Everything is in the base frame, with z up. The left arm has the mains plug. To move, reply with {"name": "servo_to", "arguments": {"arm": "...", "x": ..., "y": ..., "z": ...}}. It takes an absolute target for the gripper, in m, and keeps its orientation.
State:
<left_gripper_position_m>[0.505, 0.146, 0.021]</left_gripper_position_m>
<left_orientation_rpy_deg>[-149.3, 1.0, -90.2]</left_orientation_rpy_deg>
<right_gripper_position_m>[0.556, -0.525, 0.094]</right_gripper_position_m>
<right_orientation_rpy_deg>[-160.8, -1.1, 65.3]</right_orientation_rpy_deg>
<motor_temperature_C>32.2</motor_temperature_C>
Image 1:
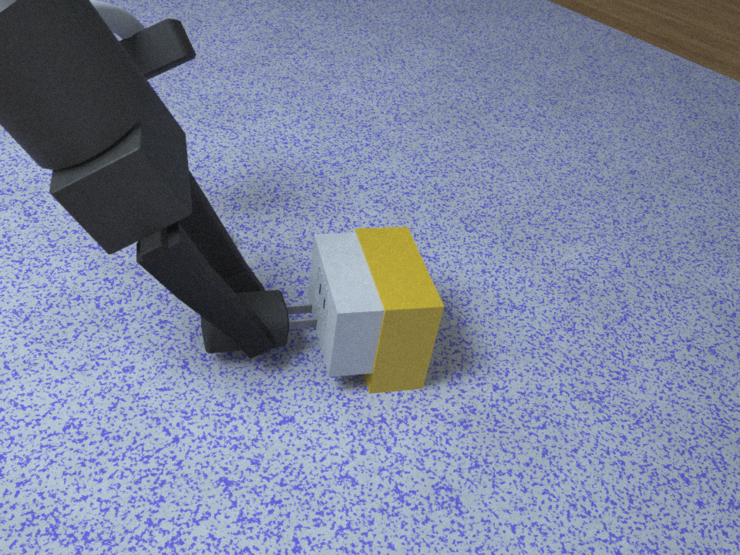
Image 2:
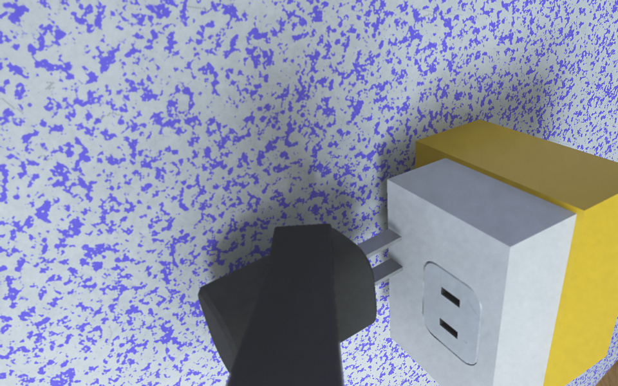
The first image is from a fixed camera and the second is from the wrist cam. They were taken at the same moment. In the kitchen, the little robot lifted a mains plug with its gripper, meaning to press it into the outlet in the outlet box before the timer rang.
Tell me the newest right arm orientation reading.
[-160.8, -1.1, 65.3]
